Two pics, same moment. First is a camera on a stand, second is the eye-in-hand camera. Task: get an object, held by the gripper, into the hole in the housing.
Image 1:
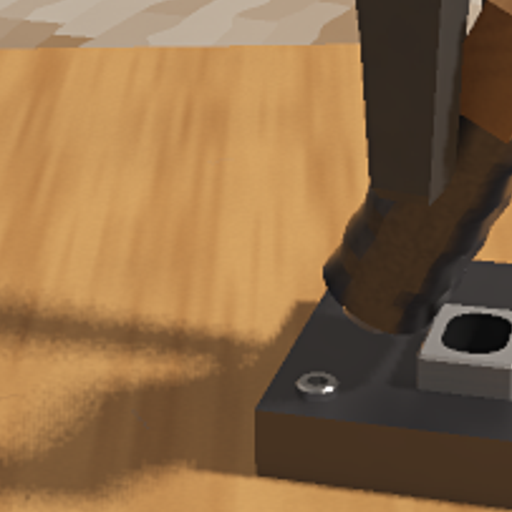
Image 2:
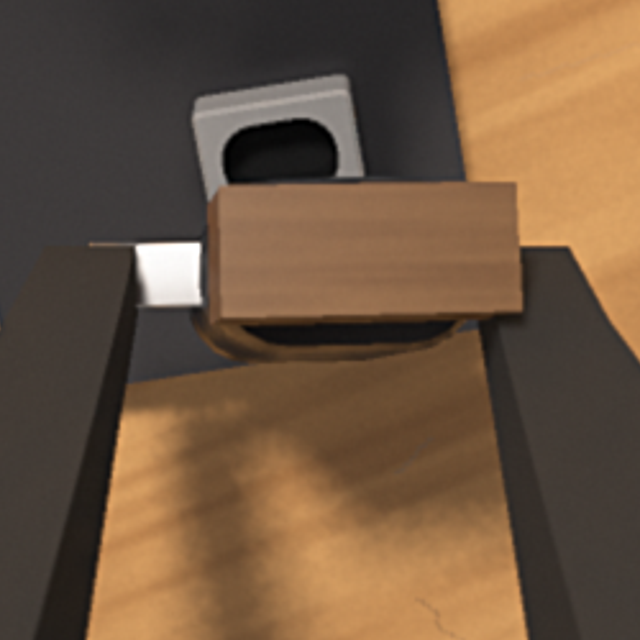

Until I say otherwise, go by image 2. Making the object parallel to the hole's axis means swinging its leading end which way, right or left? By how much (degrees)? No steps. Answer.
right, 5.5 degrees

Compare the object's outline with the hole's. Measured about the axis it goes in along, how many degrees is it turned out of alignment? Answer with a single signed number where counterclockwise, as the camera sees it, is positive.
-9.7 degrees

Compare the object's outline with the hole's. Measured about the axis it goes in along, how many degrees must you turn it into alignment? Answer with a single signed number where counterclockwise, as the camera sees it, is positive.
+9.7 degrees

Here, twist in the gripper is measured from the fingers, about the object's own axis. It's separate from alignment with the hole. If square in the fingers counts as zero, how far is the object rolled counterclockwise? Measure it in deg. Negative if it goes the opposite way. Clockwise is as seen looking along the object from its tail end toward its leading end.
1.5

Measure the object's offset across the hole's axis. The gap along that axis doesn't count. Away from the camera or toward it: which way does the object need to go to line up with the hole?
toward

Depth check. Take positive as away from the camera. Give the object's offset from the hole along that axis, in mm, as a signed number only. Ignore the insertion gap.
+11.4

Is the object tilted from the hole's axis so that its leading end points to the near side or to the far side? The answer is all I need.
far side

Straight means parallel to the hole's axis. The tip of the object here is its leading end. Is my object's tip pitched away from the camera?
Yes.

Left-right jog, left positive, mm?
1.8 mm

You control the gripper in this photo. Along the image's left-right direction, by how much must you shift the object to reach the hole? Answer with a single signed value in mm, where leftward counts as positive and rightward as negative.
+1.8 mm

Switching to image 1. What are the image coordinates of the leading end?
(374, 306)

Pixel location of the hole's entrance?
(477, 332)

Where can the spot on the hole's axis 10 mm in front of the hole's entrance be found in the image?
(479, 249)

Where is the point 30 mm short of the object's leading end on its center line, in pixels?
(490, 107)

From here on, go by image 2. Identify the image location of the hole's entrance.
(280, 160)

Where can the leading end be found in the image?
(299, 289)

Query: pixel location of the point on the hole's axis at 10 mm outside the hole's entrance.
(279, 204)

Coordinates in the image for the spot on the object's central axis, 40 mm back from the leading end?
(358, 255)

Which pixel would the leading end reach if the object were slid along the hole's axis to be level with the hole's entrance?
(299, 281)

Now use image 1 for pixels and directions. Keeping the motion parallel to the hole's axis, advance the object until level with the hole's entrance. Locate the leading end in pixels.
(374, 320)

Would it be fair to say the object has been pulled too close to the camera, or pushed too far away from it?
pushed

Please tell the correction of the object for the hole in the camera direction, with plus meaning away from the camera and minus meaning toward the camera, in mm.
-2.5 mm
